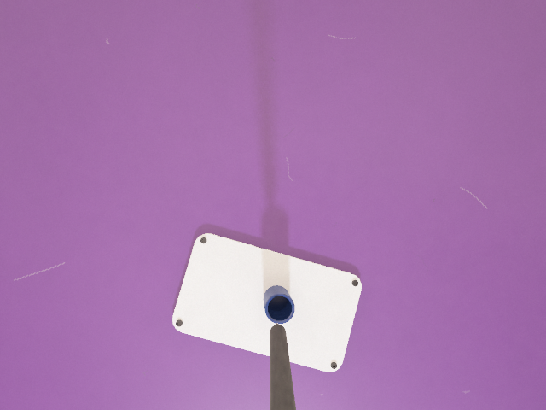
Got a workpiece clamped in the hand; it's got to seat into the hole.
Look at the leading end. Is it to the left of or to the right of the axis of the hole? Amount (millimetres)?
3.9 mm left

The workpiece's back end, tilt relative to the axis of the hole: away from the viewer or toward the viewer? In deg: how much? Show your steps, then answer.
If it were straight, the workpiece would be seen about 17° from end-on
It's seen about 20° from end-on
Its back end leans 20 - 17 = 3° away from the viewer, so its leading end points toward the viewer
Answer: 3° away

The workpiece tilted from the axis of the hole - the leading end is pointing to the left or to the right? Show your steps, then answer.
Leading end at (277, 323)
50 mm back along its center line: (280, 366)
If it were straight, that would be at (286, 358)
The difference has a component of 7.9 px to the left
At about 2.38 px/mm, that's 7.9 / 2.38 = 3.3 mm
Its back end leans asin(3.3 / 50) = 4° that way, so its leading end points to the right
Answer: right

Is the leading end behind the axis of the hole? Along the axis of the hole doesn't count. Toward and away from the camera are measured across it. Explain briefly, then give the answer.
Leading end at (277, 323), hole at (279, 308)
Gap along the axis ≈ 2.6 mm
Pushed straight in, it lands at (276, 322)
Its miss has a component of 12.2 px away from the viewer
Scale that way ≈ 1.75 px/mm
Offset = 12.2 / 1.75 = 7.0 mm
Answer: yes

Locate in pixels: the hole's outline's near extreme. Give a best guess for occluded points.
(276, 296)

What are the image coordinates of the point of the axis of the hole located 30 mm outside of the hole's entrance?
(285, 323)

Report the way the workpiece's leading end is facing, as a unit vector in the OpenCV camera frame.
[0.00, 0.00, 1.00]
